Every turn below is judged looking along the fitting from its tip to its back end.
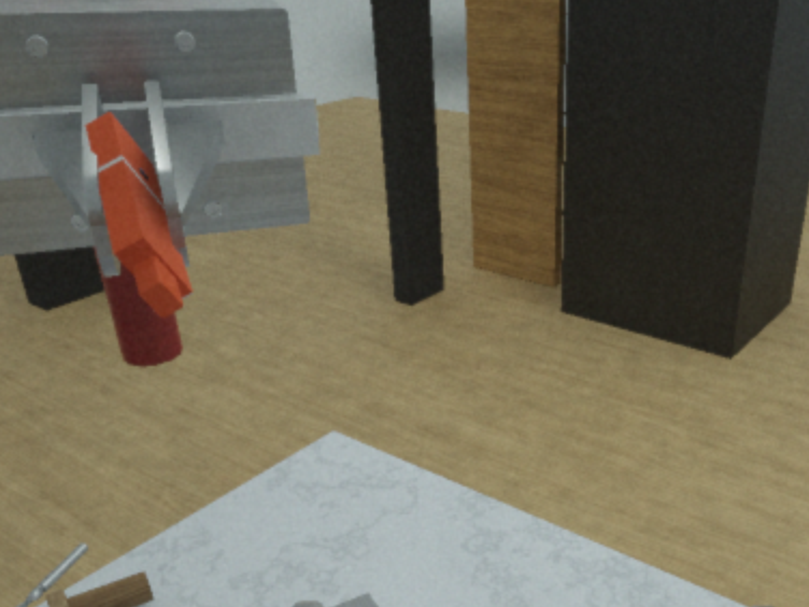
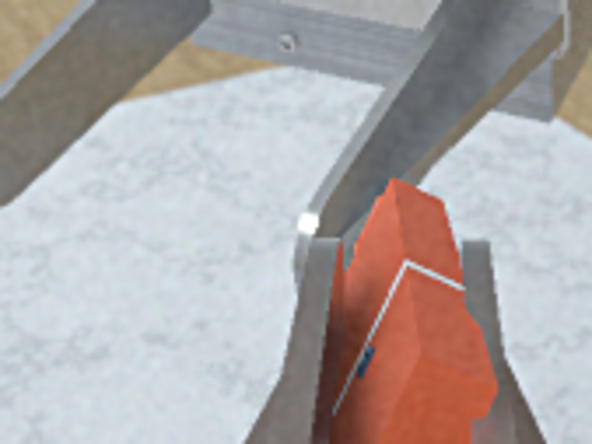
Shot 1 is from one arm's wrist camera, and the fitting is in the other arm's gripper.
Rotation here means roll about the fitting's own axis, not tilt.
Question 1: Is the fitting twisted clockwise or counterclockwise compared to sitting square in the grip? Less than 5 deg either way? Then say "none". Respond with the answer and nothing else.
Counterclockwise
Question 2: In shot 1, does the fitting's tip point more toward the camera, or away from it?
Toward
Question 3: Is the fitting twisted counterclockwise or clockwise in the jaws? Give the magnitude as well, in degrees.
Counterclockwise, 25 deg
